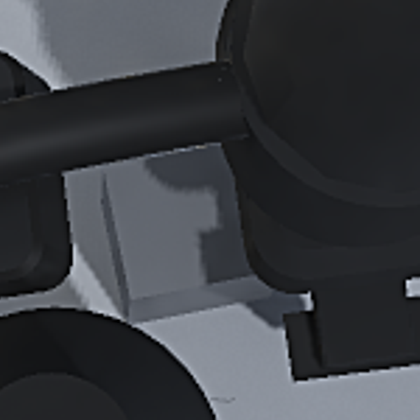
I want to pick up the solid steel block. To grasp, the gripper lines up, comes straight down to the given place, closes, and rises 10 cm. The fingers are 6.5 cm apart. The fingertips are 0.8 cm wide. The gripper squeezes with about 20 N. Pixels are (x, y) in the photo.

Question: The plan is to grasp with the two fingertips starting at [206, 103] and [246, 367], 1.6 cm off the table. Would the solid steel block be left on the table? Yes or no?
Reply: No
